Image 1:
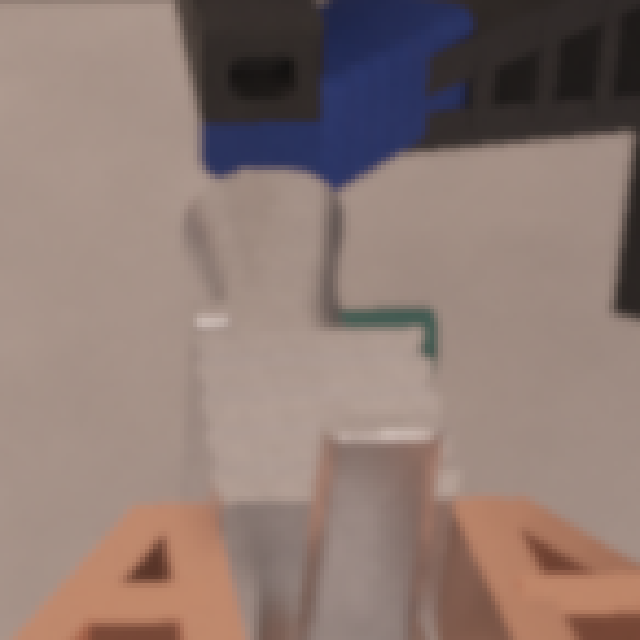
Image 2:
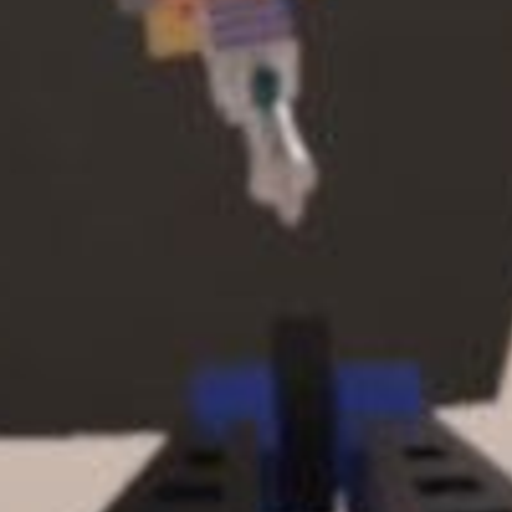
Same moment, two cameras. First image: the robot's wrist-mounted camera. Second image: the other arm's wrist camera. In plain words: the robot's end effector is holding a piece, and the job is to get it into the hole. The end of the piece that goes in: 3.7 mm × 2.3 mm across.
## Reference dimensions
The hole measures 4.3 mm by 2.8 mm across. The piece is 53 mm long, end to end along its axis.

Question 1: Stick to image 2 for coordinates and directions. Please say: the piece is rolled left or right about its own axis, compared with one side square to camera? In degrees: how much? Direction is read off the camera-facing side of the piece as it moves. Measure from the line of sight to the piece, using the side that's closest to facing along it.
Can't tell exactly from this view: somewhere between 11° left and 62° right. I'd look again from closer, or from another side.
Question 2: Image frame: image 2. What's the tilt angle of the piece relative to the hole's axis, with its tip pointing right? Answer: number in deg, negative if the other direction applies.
+10
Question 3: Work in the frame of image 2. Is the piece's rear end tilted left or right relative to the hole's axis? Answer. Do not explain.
left
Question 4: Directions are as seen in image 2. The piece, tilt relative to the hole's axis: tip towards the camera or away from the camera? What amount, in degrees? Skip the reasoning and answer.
1° away
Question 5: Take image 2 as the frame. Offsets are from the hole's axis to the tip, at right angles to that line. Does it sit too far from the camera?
Yes.
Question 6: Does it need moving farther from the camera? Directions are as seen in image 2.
No.
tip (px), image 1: [252, 177]
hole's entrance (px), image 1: [262, 78]
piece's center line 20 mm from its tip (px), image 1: [292, 391]
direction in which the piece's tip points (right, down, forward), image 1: [0.00, -0.69, 0.72]
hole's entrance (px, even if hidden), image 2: [298, 330]
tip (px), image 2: [293, 220]
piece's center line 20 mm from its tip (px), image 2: [259, 90]
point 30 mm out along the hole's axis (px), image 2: [290, 116]
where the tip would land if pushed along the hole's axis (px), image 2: [297, 339]
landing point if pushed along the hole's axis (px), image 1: [228, 80]
